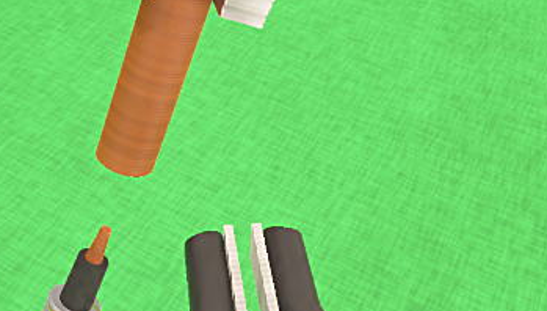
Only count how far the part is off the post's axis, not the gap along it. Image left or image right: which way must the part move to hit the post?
Image right
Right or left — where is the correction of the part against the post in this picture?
Right
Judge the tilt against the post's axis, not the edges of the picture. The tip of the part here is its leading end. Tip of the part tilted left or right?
Right
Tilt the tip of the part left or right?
Left
